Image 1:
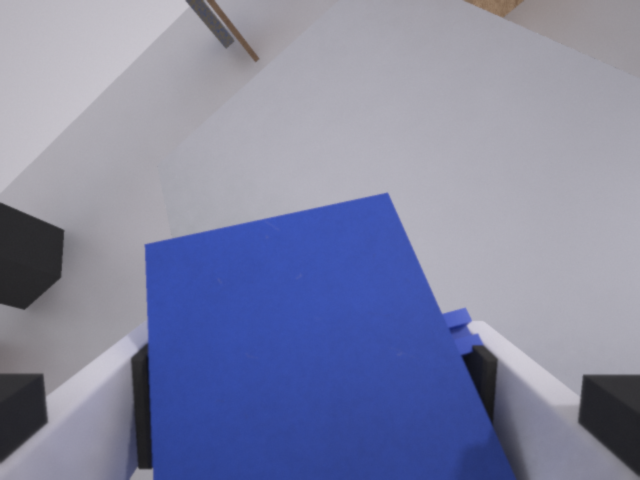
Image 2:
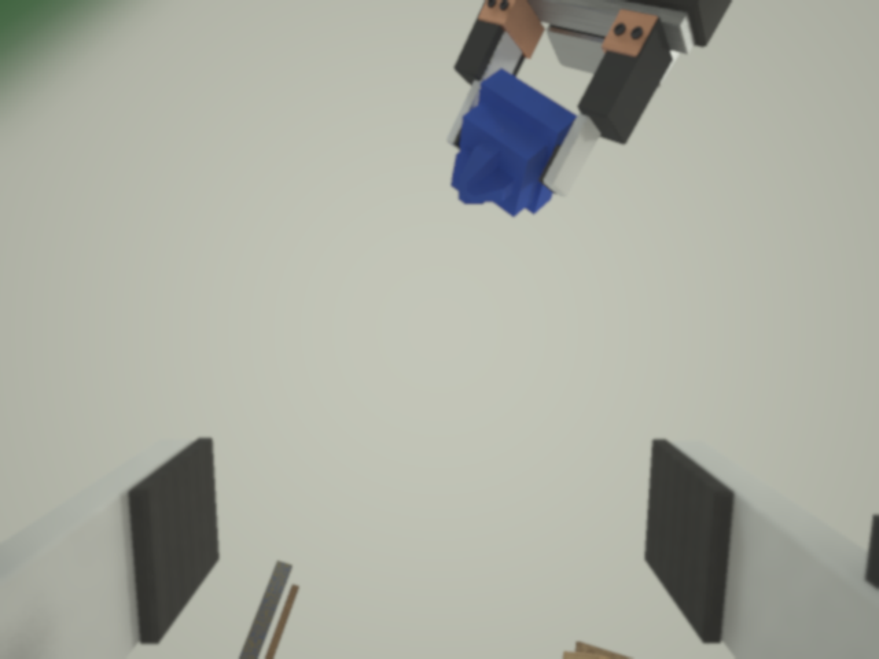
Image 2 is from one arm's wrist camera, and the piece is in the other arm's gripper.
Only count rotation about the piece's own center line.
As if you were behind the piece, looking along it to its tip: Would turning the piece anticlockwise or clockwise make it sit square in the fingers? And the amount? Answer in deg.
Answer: 15 degrees clockwise

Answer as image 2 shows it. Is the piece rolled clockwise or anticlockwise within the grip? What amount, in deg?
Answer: 15 degrees clockwise

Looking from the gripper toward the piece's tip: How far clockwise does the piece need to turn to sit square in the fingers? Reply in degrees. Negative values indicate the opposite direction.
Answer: 15
